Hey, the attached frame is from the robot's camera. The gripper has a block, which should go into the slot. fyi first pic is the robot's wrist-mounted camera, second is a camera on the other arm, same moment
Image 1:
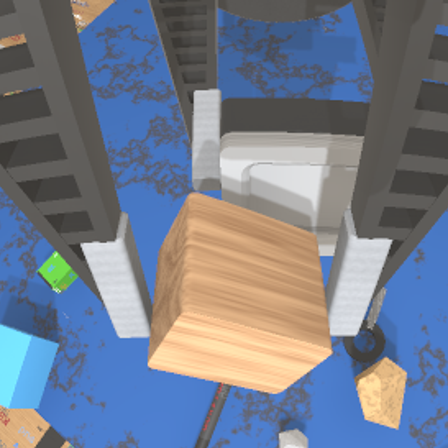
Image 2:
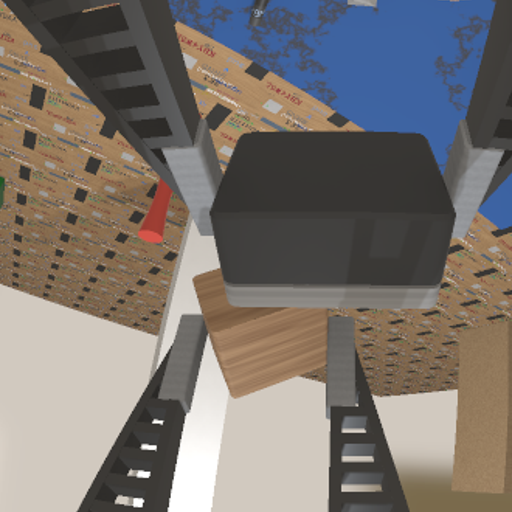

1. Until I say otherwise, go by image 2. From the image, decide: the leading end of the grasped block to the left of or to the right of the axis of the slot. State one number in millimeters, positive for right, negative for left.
-19.5
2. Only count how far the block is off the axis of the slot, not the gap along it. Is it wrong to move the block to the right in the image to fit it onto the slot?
No
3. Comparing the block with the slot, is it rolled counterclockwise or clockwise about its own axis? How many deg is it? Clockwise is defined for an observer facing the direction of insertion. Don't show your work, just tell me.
clockwise, 26 degrees
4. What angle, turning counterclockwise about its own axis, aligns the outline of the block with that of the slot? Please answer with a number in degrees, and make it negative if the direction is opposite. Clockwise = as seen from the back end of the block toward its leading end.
26
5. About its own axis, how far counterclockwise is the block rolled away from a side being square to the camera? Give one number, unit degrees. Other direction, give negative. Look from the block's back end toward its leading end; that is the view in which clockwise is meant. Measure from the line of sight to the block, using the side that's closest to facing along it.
-13
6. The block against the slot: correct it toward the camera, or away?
toward the camera
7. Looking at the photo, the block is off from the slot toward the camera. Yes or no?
No
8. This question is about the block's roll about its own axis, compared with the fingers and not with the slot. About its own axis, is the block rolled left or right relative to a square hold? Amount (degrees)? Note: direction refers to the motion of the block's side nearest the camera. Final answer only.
right, 26 degrees
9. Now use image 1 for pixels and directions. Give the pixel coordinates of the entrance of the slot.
[314, 207]
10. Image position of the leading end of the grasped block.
[236, 244]
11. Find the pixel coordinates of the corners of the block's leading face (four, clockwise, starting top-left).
[190, 190], [319, 235], [272, 287], [156, 254]
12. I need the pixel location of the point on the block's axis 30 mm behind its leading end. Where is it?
[237, 355]
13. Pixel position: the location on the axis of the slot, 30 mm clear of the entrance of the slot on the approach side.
[330, 302]
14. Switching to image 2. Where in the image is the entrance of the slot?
[332, 252]
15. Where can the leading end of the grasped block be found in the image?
[257, 284]
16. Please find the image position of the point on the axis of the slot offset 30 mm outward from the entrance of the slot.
[331, 332]
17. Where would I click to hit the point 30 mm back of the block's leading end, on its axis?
[268, 353]
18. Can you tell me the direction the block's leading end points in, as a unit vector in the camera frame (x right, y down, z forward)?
[-0.03, -0.70, -0.71]
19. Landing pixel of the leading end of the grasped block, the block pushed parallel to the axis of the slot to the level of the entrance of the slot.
[252, 249]
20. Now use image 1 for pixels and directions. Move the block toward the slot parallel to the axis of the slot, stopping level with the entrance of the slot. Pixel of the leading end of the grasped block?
[235, 209]
